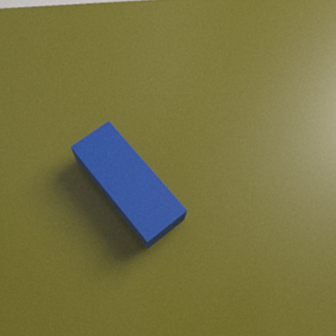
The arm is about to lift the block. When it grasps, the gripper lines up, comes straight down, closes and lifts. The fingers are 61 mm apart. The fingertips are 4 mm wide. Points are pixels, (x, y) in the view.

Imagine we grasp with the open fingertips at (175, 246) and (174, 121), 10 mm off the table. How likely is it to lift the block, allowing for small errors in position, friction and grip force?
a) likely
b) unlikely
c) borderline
b
